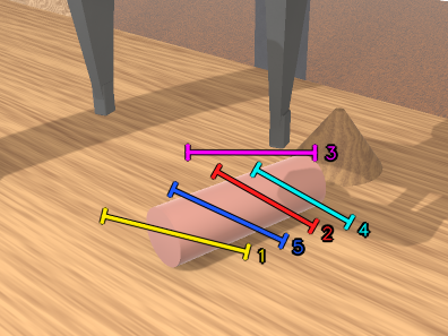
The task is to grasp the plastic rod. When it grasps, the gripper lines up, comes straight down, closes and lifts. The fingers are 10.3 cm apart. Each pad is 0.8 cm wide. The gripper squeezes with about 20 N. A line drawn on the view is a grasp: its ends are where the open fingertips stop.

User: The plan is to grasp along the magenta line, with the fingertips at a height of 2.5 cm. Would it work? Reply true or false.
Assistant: false
